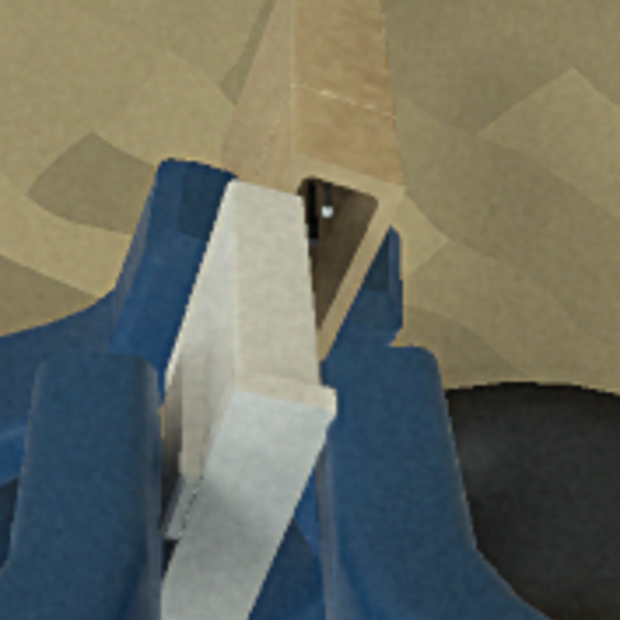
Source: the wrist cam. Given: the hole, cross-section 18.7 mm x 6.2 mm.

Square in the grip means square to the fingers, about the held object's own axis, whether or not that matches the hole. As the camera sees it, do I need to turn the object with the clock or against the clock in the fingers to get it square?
against
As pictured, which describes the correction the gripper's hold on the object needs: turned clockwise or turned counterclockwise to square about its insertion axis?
It needs to be turned counterclockwise.
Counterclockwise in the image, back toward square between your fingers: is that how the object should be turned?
Yes
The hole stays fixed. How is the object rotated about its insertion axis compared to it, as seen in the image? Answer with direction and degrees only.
counterclockwise 3 degrees
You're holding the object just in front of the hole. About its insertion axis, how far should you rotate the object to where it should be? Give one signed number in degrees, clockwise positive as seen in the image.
+3°
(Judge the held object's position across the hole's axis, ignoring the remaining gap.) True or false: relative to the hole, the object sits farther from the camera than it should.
False
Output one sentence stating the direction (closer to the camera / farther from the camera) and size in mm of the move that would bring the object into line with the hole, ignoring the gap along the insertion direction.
Move it 3.7 mm farther from the camera.
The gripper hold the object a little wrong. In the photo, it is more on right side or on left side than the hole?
Left side
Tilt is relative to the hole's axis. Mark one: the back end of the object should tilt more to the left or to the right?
left
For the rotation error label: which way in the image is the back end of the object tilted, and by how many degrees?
Right, 3°
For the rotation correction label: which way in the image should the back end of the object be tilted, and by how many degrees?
Left, 3°
